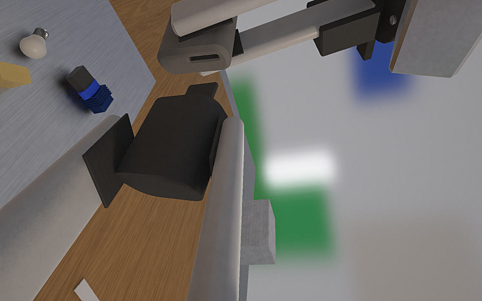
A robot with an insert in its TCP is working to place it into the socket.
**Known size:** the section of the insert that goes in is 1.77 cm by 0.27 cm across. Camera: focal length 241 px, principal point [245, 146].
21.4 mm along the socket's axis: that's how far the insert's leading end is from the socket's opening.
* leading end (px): [203, 85]
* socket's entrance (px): [203, 58]
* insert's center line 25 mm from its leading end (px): [187, 123]
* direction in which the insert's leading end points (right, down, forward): [0.23, -0.84, 0.50]
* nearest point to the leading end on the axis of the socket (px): [196, 87]
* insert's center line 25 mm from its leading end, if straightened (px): [195, 126]
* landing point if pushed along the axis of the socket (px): [209, 56]
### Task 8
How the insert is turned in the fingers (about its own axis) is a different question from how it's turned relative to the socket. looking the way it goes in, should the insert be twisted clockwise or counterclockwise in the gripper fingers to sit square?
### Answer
clockwise
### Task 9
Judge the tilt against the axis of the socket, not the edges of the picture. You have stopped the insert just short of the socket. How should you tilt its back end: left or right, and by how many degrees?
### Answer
Right, 9.4°
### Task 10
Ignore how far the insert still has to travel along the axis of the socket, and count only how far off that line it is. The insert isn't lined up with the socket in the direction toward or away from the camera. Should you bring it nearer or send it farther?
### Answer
Farther
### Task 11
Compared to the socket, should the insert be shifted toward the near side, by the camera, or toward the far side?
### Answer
Toward the far side, 3 mm.
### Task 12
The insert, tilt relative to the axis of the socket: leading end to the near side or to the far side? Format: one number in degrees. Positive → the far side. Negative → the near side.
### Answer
0.6
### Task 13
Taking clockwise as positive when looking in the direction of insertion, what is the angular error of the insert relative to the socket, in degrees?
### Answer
-9.7°
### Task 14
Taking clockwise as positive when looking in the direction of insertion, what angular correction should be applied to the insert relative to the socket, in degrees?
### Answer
9.7°
